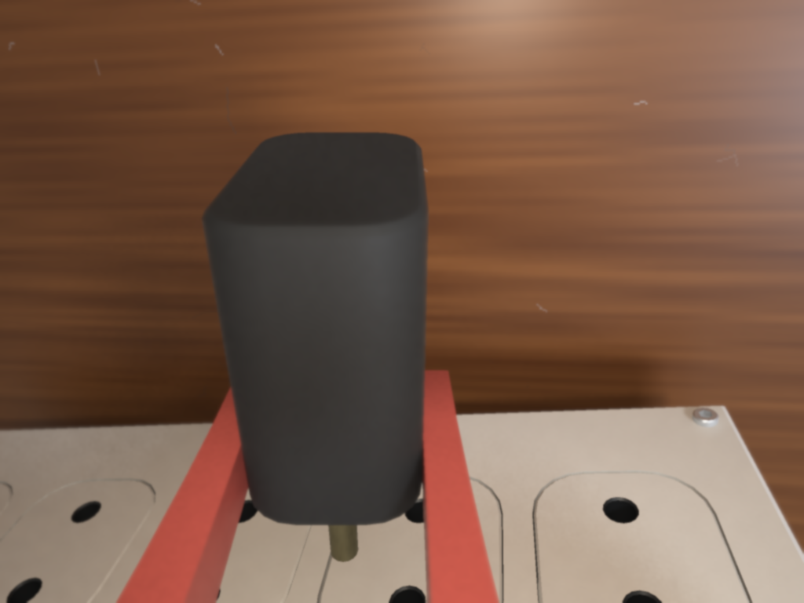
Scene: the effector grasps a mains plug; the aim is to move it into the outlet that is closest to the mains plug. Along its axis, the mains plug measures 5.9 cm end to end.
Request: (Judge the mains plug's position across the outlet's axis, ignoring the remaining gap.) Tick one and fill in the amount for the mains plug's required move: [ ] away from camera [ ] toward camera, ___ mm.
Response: Toward camera, 4.4 mm
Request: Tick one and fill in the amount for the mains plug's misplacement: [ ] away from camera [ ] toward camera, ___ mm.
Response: Away from camera, 4.4 mm
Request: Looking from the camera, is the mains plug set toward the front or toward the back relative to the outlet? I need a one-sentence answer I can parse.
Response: It is set toward the back.
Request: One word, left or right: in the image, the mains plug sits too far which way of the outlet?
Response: left
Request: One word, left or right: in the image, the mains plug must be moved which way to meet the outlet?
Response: right
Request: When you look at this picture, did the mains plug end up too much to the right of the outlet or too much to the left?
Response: left
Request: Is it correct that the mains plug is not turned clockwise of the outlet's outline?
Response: Yes
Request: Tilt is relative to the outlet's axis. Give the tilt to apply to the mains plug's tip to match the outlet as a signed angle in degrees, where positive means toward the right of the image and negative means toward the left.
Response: +8°
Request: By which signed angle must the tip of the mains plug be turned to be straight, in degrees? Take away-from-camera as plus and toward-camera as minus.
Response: -4°
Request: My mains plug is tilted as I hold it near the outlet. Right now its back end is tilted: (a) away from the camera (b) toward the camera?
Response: b
